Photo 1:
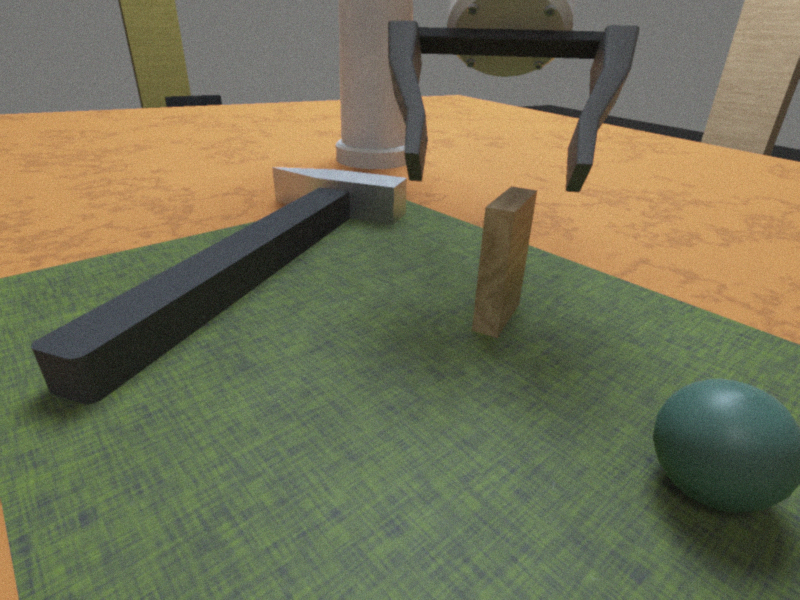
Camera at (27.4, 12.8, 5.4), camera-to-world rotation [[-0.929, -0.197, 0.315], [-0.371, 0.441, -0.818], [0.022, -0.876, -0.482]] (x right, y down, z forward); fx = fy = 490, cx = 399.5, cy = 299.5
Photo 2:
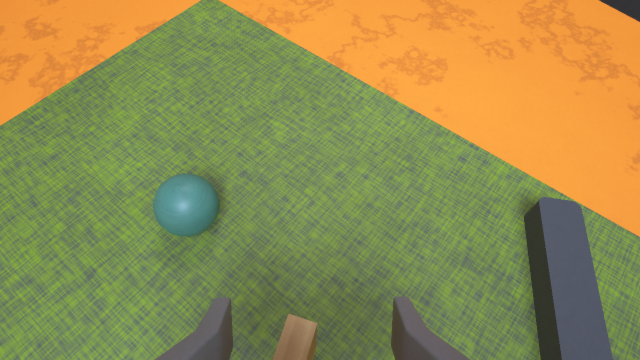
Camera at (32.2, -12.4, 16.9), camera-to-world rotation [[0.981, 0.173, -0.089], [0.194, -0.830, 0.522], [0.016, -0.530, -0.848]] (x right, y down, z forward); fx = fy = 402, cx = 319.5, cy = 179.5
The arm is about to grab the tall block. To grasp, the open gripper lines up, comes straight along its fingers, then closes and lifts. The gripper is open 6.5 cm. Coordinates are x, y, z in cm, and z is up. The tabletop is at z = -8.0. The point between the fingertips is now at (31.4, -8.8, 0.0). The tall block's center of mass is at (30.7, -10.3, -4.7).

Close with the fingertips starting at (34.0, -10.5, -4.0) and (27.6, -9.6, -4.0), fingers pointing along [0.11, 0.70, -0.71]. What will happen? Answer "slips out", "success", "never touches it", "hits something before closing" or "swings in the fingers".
success
